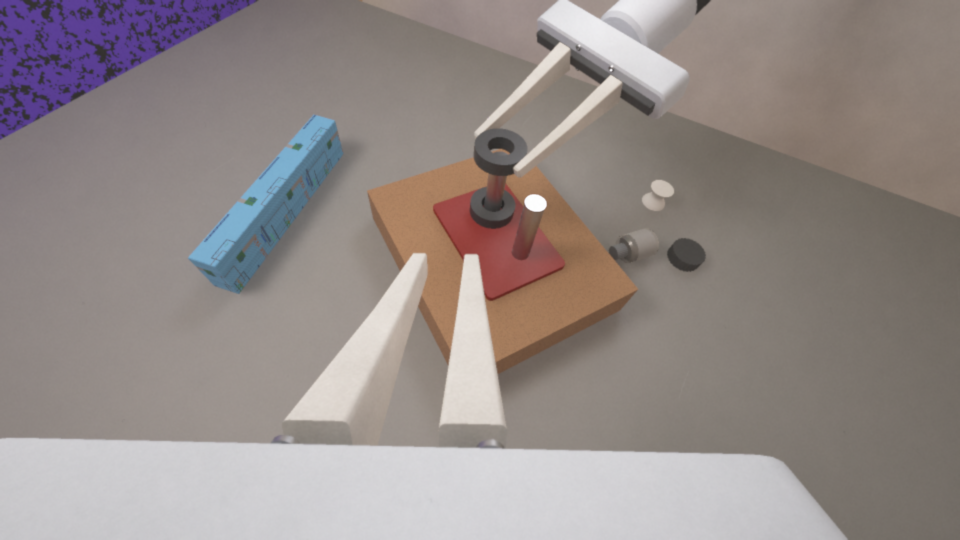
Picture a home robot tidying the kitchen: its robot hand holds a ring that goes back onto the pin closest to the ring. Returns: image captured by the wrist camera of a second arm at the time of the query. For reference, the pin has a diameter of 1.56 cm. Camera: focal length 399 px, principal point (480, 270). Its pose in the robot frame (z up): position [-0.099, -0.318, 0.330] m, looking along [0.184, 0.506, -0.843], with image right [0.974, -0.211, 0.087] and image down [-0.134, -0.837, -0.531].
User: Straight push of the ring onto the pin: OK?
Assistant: Yes. It's lined up and straight, so push it straight on.
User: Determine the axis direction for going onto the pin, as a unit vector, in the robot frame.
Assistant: [0.00, 0.00, -1.00]
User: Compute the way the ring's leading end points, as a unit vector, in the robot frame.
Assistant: [0.00, 0.00, -1.00]
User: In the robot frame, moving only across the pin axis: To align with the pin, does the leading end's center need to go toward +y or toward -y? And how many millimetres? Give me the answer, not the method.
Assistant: 0.3 mm -y
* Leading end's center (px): (499, 157)
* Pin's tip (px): (500, 158)
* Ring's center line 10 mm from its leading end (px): (500, 147)
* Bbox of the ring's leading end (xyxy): [473, 140, 524, 176]
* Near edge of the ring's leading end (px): (496, 176)
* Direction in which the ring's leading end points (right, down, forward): [-0.09, 0.53, 0.84]
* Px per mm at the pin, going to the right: 1.3
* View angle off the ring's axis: 48.5 deg
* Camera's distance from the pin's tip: 32.9 cm
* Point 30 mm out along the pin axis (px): (506, 126)
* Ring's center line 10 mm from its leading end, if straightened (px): (500, 147)
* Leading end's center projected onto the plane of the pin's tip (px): (499, 157)
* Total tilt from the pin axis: 0.0 deg
